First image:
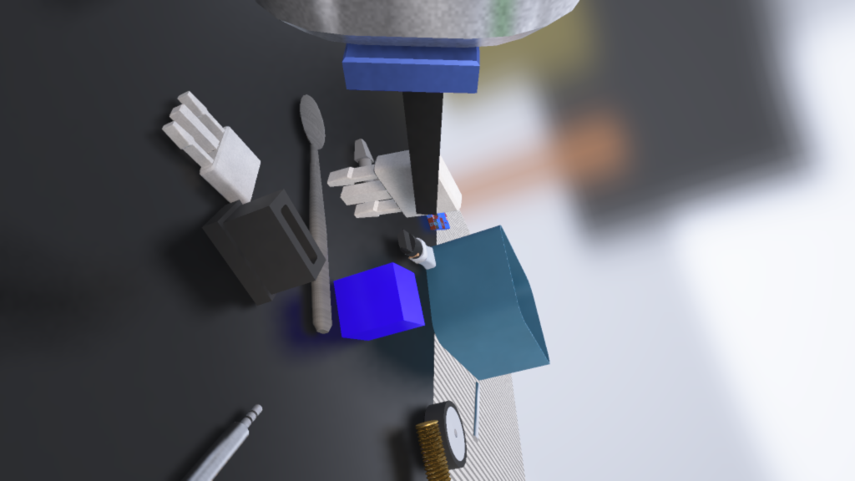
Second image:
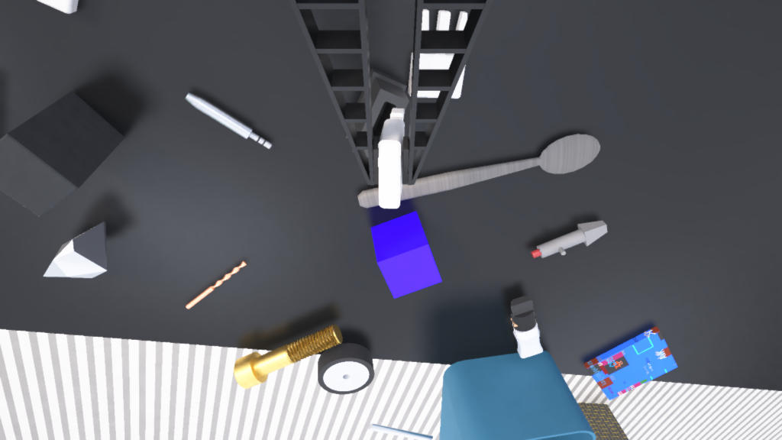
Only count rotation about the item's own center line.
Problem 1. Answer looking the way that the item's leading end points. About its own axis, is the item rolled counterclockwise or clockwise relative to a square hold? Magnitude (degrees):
0°

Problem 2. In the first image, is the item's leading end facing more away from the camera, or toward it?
Away
